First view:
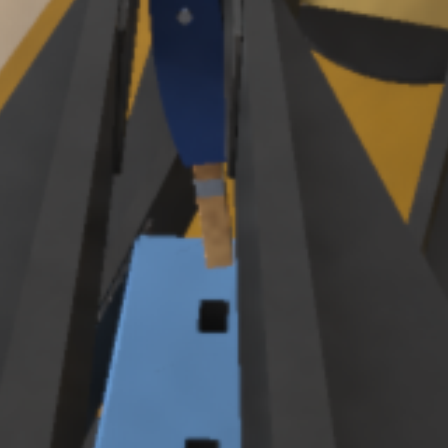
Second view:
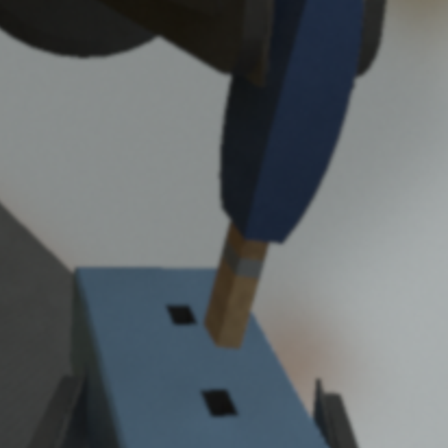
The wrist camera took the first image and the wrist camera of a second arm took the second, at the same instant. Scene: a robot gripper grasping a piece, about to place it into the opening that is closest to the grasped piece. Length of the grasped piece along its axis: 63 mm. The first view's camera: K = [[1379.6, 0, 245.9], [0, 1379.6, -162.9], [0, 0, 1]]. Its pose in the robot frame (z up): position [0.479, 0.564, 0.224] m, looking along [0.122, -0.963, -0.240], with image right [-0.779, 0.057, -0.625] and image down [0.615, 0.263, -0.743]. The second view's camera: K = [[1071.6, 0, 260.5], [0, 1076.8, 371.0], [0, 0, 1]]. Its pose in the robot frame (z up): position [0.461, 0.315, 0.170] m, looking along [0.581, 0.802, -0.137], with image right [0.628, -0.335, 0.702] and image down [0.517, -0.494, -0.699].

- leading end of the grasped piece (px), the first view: (220, 253)
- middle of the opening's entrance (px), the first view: (213, 316)
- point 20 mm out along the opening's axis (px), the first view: (218, 164)
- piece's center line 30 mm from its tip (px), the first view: (189, 15)
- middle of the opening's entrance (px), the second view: (219, 402)
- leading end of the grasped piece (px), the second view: (221, 336)
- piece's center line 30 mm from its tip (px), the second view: (287, 88)
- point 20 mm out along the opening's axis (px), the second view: (237, 251)
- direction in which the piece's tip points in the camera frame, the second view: [-0.25, 0.87, 0.43]
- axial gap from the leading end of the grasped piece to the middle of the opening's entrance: 9 mm
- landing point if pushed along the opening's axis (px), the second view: (214, 400)
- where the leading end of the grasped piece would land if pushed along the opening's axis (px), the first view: (217, 319)
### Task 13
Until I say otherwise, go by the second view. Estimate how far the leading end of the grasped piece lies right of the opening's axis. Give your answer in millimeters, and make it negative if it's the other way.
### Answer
-1
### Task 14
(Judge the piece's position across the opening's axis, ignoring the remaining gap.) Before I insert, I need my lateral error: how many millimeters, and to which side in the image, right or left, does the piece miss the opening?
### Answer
1 mm, left
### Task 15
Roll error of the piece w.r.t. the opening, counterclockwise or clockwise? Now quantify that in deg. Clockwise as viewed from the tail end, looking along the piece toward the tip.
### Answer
counterclockwise, 3 deg
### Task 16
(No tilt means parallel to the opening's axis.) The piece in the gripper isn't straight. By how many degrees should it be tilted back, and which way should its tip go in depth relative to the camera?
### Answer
2°, tip away from the camera
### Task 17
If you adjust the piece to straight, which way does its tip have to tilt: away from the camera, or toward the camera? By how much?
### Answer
Away from the camera, 2 degrees
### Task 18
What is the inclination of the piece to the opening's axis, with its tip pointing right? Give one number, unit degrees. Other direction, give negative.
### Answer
-8
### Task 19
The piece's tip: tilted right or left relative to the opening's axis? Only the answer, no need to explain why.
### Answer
left
